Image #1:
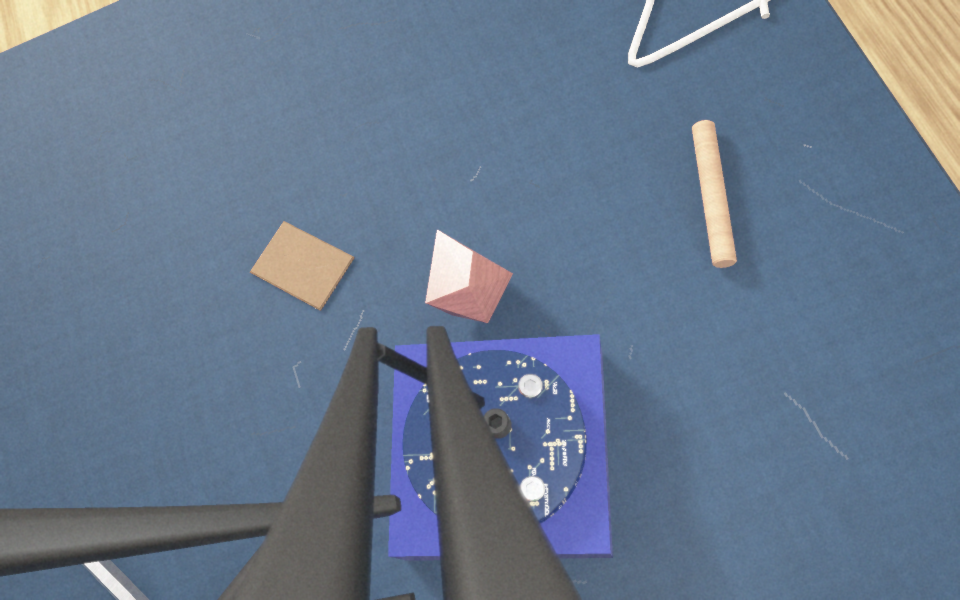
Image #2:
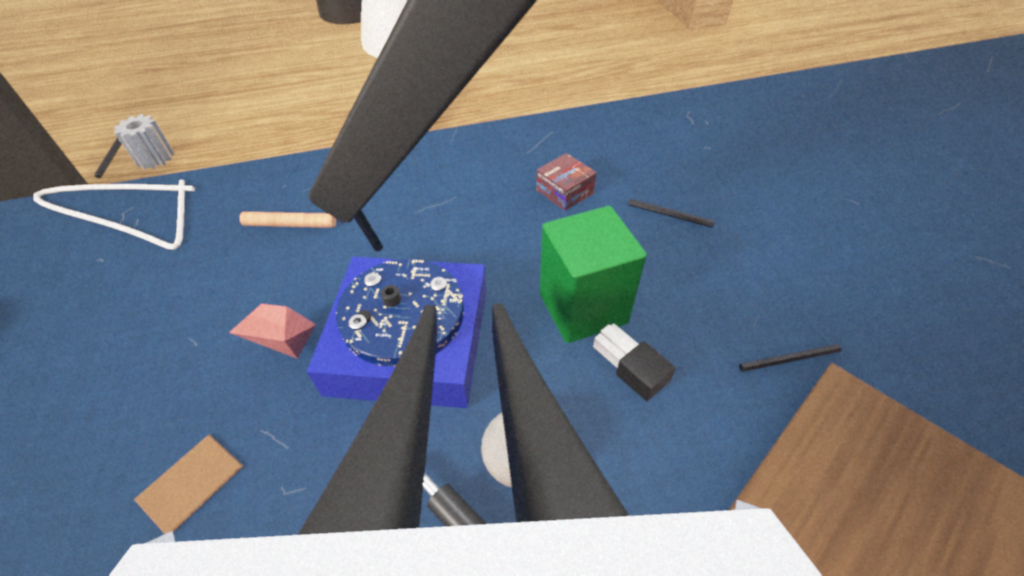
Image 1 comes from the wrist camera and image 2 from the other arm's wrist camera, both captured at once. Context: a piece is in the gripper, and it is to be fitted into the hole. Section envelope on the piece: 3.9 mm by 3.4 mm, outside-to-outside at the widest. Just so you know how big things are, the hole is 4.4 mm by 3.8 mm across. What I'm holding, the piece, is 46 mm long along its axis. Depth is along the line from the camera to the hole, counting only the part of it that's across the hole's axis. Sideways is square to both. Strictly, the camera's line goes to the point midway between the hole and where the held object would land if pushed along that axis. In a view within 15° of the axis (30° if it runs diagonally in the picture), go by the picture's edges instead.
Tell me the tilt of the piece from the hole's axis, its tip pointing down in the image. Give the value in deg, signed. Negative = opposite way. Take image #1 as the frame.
1
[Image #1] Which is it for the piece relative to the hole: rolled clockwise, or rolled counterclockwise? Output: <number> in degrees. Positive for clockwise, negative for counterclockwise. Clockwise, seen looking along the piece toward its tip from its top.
-2
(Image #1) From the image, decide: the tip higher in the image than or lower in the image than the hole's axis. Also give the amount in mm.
lower, 0.7 mm
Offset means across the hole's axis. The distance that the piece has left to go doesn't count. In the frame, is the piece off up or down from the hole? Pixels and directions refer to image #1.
down
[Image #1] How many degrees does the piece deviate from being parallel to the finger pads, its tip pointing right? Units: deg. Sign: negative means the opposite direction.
31
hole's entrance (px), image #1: (495, 421)
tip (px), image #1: (479, 402)
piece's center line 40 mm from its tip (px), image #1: (392, 359)
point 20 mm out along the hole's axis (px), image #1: (482, 404)
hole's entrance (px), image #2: (389, 291)
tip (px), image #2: (378, 247)
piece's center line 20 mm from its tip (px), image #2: (361, 219)
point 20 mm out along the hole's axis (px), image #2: (379, 257)
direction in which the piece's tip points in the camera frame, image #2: [0.06, 0.40, 0.91]
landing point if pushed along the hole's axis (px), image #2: (391, 291)
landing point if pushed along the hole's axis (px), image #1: (495, 423)
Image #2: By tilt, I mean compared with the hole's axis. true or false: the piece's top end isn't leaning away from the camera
true
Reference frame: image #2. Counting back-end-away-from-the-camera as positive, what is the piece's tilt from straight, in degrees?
-14 degrees
